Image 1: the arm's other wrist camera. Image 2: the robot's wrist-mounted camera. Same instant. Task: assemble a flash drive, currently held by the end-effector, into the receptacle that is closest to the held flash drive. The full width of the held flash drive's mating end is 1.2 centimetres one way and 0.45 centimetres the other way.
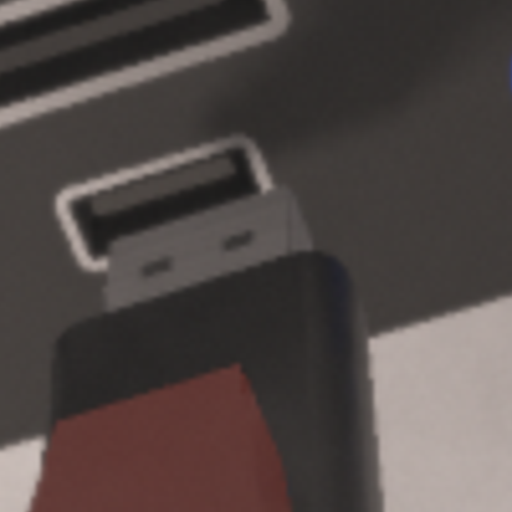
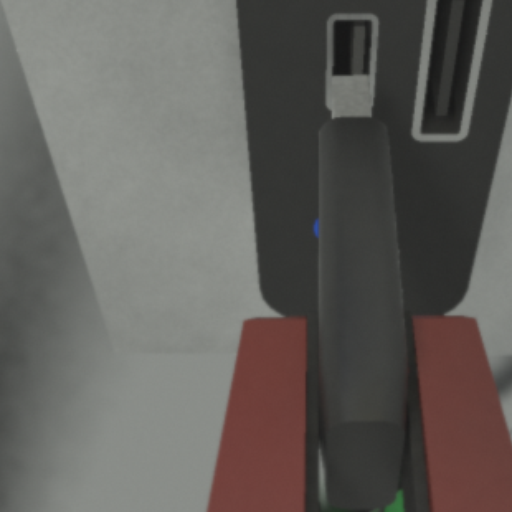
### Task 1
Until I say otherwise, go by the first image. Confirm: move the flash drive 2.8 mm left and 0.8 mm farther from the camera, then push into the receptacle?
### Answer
Yes. It's already straight, so go ahead.
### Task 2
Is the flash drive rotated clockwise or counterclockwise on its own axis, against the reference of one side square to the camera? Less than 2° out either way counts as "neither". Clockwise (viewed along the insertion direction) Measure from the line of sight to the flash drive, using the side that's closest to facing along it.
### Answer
Counterclockwise
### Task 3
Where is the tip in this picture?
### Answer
(210, 241)
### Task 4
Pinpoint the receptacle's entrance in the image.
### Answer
(166, 203)
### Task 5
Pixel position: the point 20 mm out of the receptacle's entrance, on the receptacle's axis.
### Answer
(160, 358)
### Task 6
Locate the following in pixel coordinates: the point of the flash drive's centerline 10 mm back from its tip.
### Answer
(209, 319)
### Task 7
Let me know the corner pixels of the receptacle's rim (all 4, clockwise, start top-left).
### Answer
(64, 200), (243, 143), (268, 206), (90, 261)
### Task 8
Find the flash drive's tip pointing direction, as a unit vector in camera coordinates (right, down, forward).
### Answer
[0.00, -0.49, 0.87]
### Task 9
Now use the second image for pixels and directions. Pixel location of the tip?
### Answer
(349, 116)
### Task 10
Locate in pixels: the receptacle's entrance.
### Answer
(351, 64)
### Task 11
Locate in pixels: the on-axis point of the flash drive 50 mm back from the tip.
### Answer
(363, 464)
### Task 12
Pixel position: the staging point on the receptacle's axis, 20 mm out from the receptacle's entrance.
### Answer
(355, 167)
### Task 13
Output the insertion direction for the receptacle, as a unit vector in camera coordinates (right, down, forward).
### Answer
[0.01, -0.80, 0.60]
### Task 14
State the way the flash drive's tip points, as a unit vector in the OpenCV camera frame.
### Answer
[0.00, -0.80, 0.60]
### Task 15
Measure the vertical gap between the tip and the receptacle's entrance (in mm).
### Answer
6.7 mm
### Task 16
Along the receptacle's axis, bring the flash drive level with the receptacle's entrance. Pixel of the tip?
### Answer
(348, 85)
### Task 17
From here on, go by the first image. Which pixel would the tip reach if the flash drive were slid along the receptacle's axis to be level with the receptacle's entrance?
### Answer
(210, 193)
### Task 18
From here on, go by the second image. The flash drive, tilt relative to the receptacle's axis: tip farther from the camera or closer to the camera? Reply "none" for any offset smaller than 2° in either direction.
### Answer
none
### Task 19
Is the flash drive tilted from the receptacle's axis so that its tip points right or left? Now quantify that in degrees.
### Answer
0°
